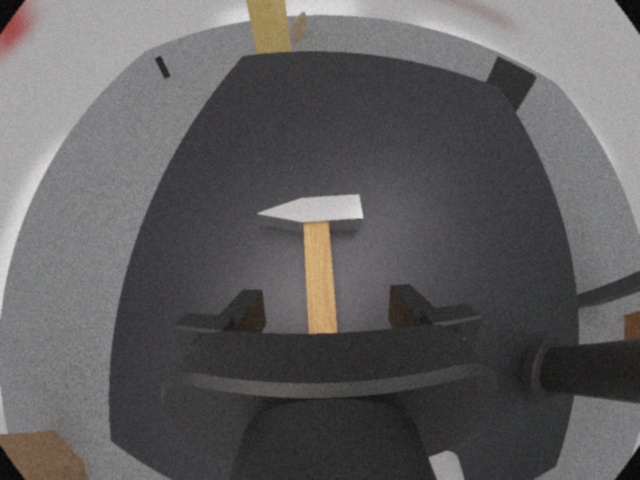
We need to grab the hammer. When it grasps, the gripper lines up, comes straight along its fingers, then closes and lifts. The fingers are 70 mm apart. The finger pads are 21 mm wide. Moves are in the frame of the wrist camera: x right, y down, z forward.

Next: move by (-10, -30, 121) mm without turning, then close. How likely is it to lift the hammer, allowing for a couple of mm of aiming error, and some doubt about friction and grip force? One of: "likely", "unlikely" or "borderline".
likely
